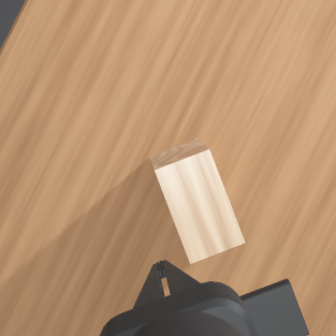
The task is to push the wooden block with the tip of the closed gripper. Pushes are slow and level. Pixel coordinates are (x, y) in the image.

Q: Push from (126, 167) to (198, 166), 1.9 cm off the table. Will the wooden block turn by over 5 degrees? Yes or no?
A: Yes
